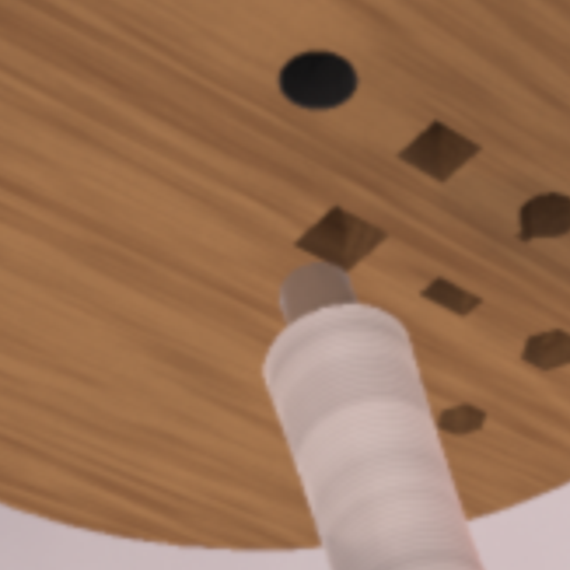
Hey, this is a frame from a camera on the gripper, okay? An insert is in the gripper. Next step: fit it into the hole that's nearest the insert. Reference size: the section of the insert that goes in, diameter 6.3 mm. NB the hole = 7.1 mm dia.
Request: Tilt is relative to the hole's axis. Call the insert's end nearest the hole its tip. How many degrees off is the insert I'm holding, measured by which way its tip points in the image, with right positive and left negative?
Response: -10.3°

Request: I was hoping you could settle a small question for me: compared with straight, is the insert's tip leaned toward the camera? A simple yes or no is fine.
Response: No

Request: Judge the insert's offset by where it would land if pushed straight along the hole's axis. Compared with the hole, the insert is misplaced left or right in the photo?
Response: Left

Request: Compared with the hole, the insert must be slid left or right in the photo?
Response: Right

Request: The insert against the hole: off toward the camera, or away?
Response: away

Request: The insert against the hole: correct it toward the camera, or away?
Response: toward the camera

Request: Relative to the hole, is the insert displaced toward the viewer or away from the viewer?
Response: Away from the viewer
